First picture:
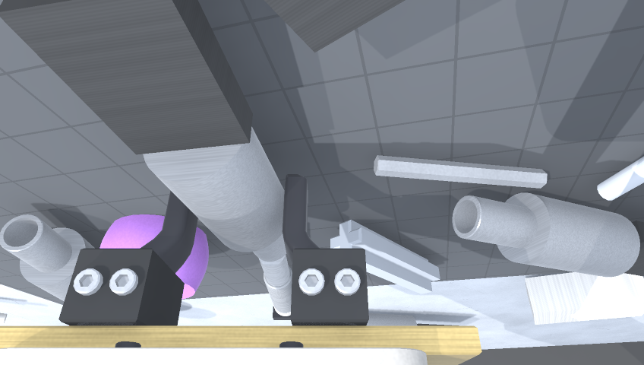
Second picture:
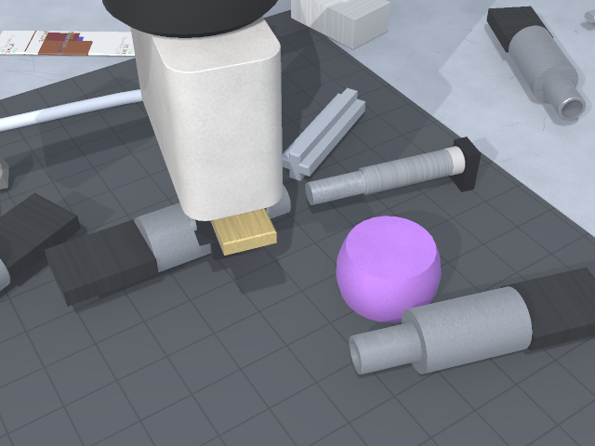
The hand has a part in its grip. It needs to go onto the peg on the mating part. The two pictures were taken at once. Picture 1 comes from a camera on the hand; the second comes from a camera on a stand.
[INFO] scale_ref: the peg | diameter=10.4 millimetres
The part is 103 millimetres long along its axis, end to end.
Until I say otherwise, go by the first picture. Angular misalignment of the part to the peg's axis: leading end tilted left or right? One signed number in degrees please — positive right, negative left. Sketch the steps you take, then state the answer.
Leading end at [272, 242]
50 mm back along its center line: [219, 169]
If it were straight, that would be at [251, 166]
The difference has a component of 32.3 px left
At about 4.0 px/mm, that's 32.3 / 4.0 = 8.1 mm
Its back end leans asin(8.1 / 50) = 9° that way, so its leading end points right
=> 9

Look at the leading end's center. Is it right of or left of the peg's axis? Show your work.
Leading end at [272, 242], peg at [271, 253]
Gap along the axis ≈ 11.6 mm
Pushed straight on, it lands at [275, 254]
Its miss has a component of 3.2 px right
Scale that way ≈ 2.65 px/mm
Offset = 3.2 / 2.65 = 1.2 mm
=> Right

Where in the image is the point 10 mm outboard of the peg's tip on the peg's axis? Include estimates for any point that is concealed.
[268, 242]

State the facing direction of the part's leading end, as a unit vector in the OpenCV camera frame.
[0.17, 0.50, 0.85]

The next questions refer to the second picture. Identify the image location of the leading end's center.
[283, 196]

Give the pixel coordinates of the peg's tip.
[309, 193]

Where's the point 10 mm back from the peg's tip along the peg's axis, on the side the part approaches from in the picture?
[288, 198]

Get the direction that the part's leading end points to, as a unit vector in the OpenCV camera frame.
[0.87, -0.32, 0.36]

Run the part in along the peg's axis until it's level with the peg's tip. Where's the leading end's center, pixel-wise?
[308, 191]

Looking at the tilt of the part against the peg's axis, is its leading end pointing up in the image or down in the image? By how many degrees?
Up, 6 deg

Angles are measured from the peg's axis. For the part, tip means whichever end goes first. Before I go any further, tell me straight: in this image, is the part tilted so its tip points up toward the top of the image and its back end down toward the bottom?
Yes
